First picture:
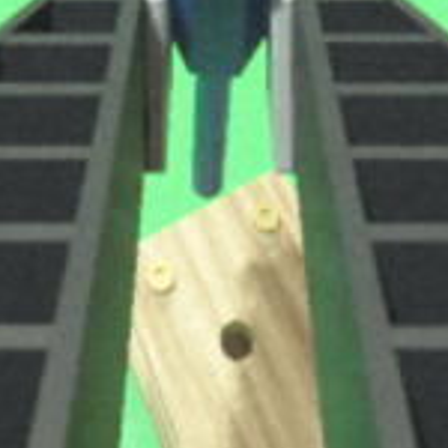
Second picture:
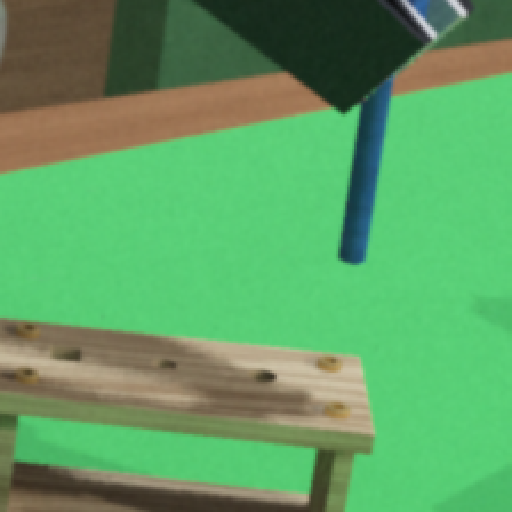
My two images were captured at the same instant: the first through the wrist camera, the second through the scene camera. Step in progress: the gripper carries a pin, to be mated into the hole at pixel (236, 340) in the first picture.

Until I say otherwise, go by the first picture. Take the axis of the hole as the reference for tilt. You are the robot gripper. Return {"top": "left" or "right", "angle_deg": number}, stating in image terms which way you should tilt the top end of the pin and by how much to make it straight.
{"top": "left", "angle_deg": 2}
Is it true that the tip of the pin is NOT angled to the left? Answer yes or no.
no
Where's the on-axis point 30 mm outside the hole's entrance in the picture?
(237, 246)
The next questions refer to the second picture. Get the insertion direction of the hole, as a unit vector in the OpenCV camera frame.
[-0.05, 0.92, 0.40]
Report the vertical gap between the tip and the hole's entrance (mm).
22.8 mm
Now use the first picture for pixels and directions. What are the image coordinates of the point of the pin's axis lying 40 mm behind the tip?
(217, 17)
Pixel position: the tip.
(207, 181)
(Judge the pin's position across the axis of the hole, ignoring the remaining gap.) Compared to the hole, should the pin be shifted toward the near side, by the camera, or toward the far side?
Toward the near side, 10.2 mm.
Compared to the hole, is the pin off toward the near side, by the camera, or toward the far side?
Toward the far side, 10.2 mm.
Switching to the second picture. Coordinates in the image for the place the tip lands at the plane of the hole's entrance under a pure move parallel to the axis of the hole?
(330, 386)
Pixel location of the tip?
(351, 259)
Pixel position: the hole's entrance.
(262, 375)
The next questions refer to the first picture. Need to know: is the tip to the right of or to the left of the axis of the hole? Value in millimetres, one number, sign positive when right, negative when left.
-3.7
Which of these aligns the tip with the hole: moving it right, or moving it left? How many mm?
right, 3.7 mm
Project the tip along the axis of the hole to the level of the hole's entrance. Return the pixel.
(208, 254)
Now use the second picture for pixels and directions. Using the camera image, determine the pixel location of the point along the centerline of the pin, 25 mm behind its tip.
(373, 115)
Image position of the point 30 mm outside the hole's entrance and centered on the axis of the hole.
(288, 207)
